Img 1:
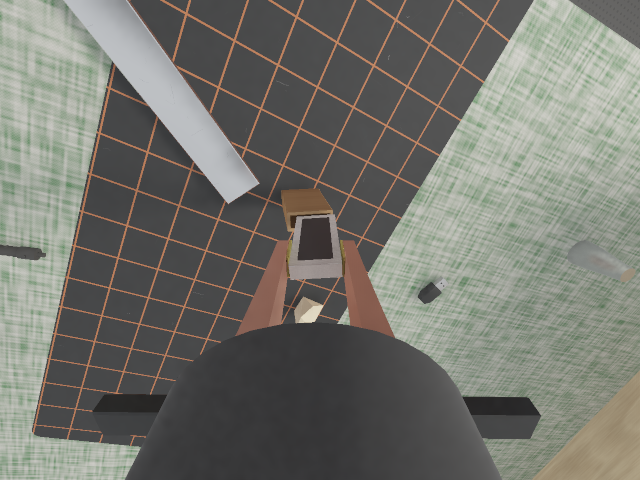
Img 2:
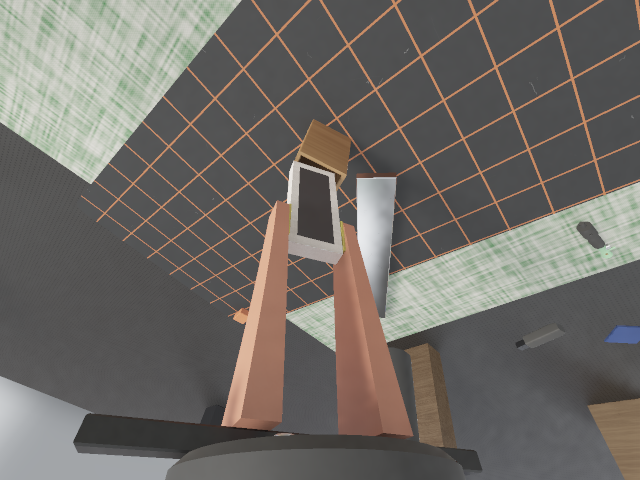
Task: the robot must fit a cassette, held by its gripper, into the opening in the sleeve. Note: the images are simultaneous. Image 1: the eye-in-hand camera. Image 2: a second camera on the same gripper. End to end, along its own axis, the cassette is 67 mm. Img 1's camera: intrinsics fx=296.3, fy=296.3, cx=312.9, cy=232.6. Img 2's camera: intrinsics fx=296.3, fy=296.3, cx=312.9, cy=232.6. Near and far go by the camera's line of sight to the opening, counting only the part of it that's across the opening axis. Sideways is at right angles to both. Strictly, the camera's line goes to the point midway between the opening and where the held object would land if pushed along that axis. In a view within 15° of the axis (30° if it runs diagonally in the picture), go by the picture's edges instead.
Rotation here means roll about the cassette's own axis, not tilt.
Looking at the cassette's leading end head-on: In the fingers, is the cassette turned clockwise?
yes

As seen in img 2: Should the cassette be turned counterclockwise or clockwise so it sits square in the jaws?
clockwise

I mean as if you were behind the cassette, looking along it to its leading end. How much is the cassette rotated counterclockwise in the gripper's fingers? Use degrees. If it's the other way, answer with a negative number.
4
